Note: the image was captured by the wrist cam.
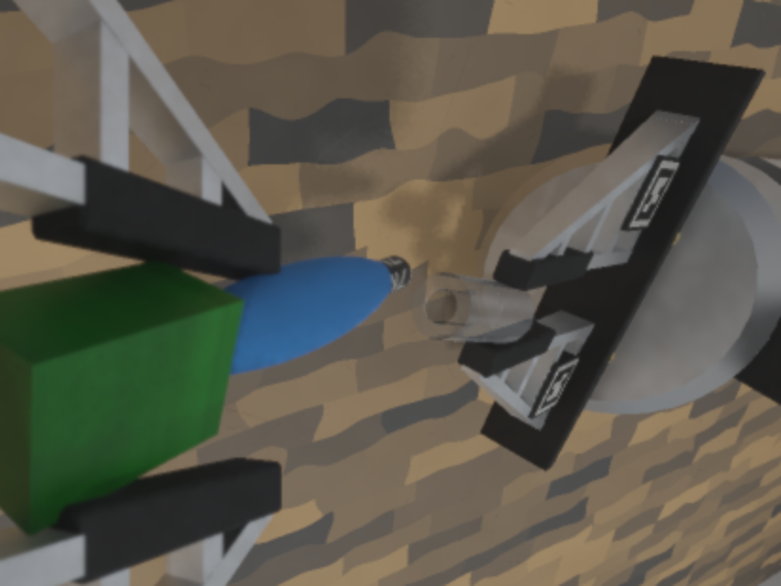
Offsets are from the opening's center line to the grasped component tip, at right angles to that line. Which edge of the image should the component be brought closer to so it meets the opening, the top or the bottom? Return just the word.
bottom
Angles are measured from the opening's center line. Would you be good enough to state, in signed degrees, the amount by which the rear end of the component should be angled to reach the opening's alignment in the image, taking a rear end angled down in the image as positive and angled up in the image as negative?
-13.0°
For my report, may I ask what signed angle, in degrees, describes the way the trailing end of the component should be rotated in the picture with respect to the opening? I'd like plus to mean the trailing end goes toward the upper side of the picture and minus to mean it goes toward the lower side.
+13.0°
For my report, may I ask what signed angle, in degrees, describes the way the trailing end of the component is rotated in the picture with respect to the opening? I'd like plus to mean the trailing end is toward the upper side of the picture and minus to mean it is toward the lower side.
-13.0°
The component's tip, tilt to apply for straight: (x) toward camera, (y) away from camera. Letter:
x
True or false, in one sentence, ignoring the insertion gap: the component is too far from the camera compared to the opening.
True, it is too far from the camera.
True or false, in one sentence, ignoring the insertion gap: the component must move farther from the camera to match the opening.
False, it must not move farther from the camera.
